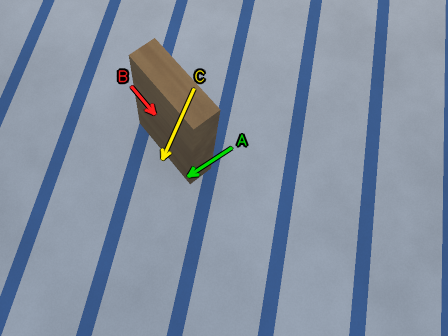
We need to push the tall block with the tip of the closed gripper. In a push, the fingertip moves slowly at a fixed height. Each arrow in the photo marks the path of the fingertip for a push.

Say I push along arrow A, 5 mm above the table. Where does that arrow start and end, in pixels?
From (231, 148) to (189, 175)

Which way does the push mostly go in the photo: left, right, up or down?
left

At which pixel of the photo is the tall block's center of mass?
(174, 117)

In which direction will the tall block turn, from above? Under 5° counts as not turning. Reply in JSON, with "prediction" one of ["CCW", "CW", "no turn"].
{"prediction": "CW"}
